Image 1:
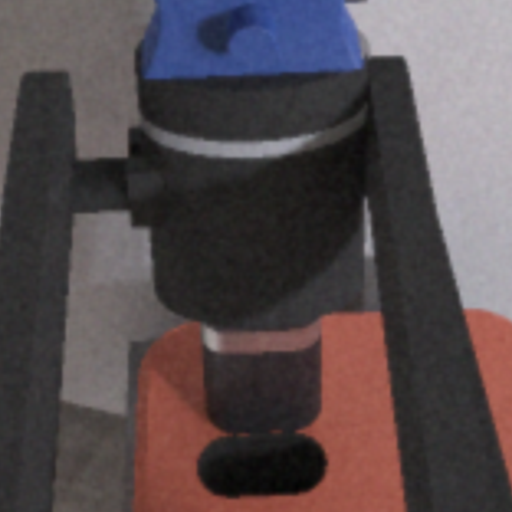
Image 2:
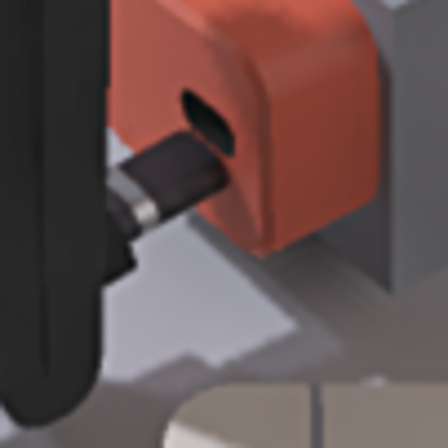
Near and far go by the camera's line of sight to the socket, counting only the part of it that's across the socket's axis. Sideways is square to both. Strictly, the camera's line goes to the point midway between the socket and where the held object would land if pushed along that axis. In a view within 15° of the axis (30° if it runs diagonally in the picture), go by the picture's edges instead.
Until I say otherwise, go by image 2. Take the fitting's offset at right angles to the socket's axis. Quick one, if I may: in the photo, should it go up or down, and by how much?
Up, 4.0 mm

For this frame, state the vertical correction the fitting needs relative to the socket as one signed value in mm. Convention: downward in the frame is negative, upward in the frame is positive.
+4.0 mm

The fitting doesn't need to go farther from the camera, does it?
No, it doesn't.

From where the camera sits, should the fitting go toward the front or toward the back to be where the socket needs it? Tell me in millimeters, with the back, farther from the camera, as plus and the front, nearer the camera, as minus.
-4.2 mm

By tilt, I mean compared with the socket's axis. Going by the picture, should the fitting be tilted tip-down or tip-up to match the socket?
tip-down

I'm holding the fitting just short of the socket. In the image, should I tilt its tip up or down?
Down

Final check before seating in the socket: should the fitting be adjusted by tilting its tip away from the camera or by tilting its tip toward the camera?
It should be adjusted by tilting its tip 3° away from the camera.

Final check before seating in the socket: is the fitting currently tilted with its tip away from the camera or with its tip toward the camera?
It is tilted with its tip 3° toward the camera.

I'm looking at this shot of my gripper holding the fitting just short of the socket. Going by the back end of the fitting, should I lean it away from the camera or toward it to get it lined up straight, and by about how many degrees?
Toward the camera, 3°
